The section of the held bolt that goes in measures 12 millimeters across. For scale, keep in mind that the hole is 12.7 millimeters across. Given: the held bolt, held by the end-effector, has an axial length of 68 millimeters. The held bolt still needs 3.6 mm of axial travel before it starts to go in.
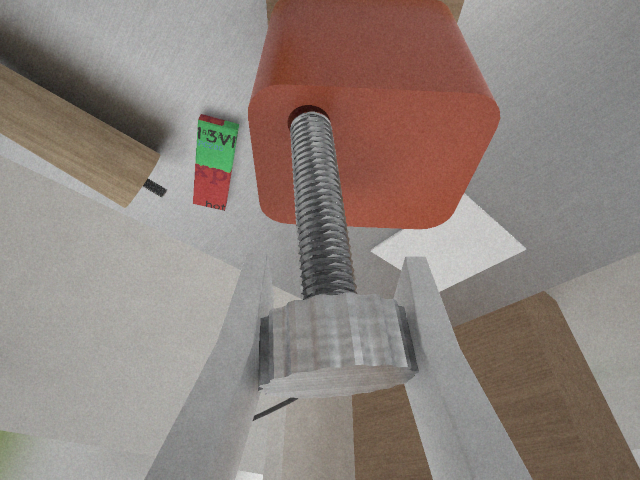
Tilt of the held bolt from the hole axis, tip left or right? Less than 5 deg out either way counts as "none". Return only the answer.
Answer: left
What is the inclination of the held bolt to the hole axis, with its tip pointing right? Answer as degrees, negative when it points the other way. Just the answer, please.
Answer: -7
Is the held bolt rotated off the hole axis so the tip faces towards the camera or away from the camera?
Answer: towards
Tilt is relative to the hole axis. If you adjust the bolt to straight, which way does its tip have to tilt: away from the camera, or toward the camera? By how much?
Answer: Away from the camera, 5 degrees
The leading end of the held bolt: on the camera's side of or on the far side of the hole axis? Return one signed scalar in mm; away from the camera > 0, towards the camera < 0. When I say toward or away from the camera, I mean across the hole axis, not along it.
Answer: -1.5
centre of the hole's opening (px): (309, 124)
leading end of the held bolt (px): (310, 127)
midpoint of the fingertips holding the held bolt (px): (334, 279)
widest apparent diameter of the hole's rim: 43 px
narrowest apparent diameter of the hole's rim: 37 px
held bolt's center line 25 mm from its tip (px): (318, 196)
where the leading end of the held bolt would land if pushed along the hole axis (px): (311, 120)
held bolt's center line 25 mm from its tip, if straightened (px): (307, 190)
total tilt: 8 deg
